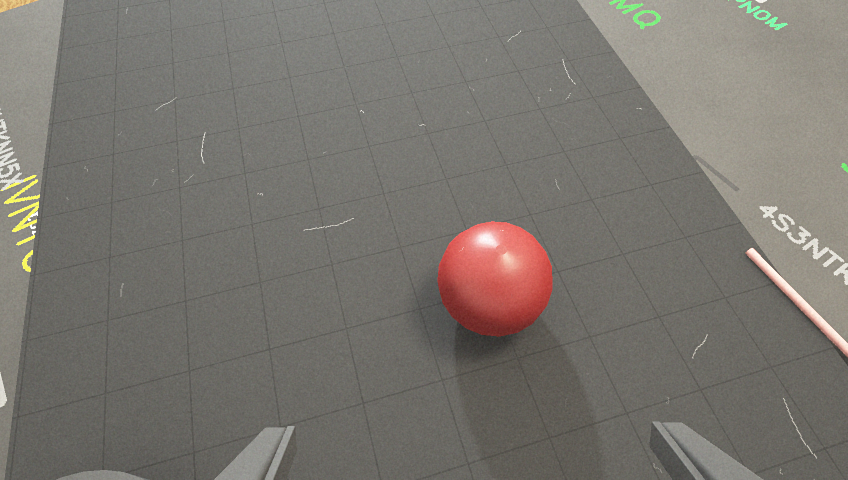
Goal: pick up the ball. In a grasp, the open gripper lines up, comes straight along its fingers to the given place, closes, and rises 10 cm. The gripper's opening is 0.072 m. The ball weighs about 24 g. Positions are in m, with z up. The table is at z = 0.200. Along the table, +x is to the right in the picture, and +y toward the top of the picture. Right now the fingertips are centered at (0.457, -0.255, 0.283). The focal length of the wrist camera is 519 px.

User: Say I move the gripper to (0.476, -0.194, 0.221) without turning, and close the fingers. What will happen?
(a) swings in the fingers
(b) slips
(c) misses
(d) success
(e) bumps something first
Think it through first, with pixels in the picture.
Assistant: Open fingertips: (405, 297) and (601, 295)
Their height above the table: 0.021 m
Way in: clear.
The fingers overlap it by 0.016 m from their tips.
Width at the pads: 0.040 m
Once gripped, the pads press on it about 20° from head-on.
Weight: about 24 g
Center of mass: (494, 278)
The pads can hold that.
Answer: d
